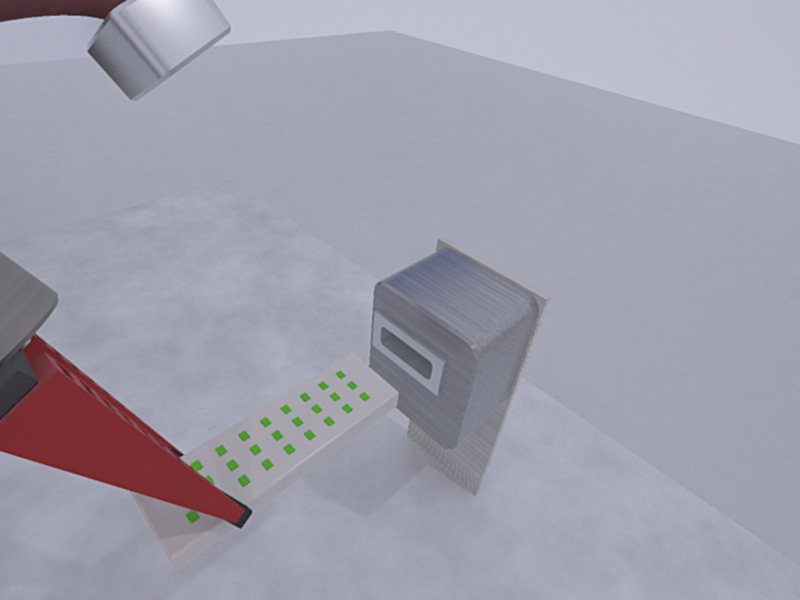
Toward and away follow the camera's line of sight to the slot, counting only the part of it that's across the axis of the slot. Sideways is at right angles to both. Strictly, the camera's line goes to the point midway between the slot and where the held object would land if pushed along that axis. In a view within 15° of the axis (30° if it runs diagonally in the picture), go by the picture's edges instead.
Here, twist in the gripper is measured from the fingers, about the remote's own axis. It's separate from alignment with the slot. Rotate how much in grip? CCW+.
+28°
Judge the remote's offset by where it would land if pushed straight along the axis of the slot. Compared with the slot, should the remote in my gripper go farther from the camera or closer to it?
It should go farther from the camera.
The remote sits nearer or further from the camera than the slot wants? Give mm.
Nearer, 2 mm.
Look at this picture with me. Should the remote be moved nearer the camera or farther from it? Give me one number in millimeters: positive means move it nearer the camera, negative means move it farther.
-2 mm
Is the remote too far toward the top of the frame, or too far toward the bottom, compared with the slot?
Too far toward the bottom
